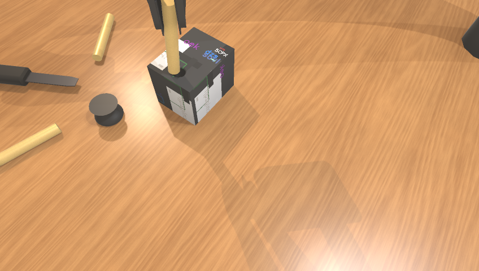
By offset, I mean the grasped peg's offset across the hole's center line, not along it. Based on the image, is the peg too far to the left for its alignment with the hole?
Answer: Yes
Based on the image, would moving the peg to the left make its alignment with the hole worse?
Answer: Yes
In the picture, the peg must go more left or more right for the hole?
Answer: More right
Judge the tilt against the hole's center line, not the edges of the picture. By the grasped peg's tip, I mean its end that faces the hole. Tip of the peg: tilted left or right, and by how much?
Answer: Left by 5°
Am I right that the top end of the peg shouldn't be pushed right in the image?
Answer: Yes
